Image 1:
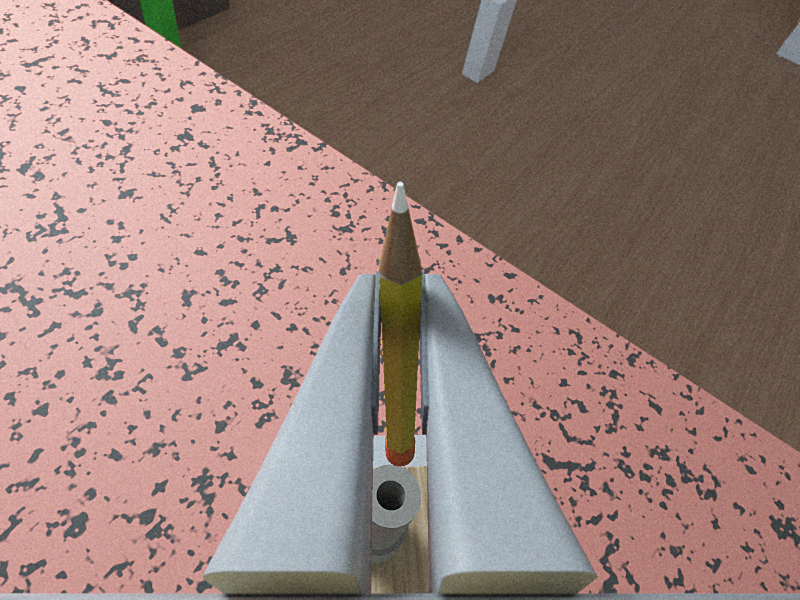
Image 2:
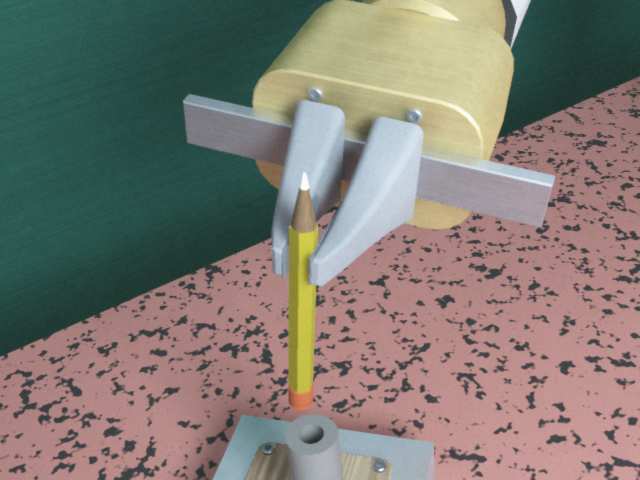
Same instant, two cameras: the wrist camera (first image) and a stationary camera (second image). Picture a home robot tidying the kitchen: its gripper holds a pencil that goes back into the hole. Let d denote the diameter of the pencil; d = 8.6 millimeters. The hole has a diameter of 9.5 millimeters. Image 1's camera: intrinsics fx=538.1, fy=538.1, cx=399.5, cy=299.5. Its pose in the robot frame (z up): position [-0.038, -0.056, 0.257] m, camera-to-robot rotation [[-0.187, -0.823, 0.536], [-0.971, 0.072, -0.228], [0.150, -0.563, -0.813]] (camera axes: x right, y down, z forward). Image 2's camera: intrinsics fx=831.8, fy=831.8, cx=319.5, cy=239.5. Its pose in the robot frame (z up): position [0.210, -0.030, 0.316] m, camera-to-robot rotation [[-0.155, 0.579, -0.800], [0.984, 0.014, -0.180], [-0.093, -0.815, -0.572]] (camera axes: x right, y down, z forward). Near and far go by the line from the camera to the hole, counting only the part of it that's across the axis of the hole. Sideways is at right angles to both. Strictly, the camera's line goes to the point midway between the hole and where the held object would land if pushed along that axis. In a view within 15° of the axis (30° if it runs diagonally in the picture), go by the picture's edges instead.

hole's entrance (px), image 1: (391, 495)
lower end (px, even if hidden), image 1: (400, 453)
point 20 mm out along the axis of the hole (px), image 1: (400, 476)
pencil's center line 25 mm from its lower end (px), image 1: (400, 414)
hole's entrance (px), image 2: (311, 434)
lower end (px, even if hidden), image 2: (300, 401)
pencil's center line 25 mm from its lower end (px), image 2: (301, 355)
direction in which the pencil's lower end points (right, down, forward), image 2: [-0.03, 0.75, 0.66]
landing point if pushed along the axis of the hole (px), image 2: (307, 446)
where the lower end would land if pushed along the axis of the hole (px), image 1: (389, 476)
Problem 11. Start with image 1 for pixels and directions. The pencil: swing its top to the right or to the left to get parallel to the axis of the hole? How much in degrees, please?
9° right
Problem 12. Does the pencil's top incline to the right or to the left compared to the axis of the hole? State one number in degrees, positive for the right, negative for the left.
-9
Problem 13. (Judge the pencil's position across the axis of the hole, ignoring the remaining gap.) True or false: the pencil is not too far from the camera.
False
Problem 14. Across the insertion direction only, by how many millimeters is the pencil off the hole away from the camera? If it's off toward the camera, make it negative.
+5.1 mm
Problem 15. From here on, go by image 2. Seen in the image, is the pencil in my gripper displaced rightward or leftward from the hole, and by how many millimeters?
Leftward, 2.2 mm
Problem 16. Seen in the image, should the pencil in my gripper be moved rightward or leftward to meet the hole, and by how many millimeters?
Rightward, 2.2 mm
